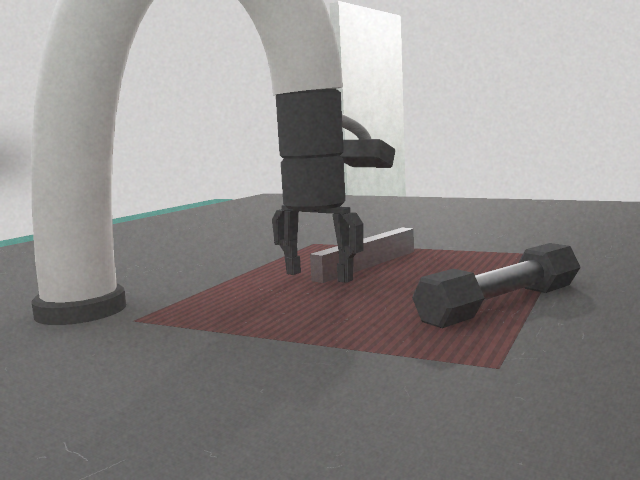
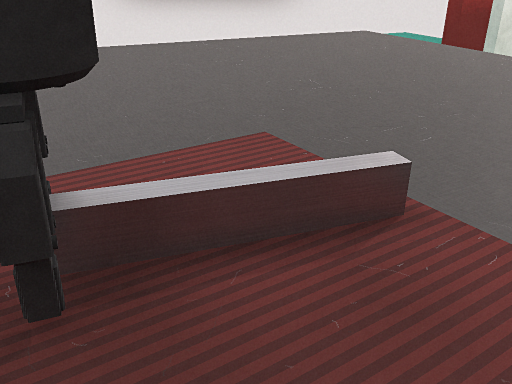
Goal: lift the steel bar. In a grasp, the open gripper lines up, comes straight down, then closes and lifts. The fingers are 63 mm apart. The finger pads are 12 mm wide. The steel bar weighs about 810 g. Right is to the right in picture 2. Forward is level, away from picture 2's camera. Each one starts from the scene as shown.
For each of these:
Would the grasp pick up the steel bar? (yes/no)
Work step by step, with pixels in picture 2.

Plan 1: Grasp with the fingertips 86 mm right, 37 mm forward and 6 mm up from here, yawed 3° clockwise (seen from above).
Open fingertips: (222, 185) and (261, 240)
Their height above the table: 13 mm
Way in: clear.
The fingers overlap it by 18 mm from their tips.
Width at the pads: 17 mm
Once gripped, the pads press on it head-on.
Weight: about 810 g
Center of mass: (242, 206), 1 mm horizontally from the middle of where it's gripped
The pads can hold that.
Answer: yes

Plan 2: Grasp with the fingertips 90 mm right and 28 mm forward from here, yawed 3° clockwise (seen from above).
Open fingertips: (228, 202) and (269, 263)
Their height above the table: 7 mm
Way in: clear.
The fingers overlap it by 25 mm from their tips.
Width at the pads: 17 mm
Once gripped, the pads press on it head-on.
Weight: about 810 g
Center of mass: (242, 206), 1 mm horizontally from the middle of where it's gripped
The pads can hold that.
Answer: yes

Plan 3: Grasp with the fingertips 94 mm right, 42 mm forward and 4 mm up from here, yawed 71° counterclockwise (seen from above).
Open fingertips: (193, 211) and (315, 208)
Their height above the table: 11 mm
Way in: a finger hits the steel bar at (333, 168).
Answer: no
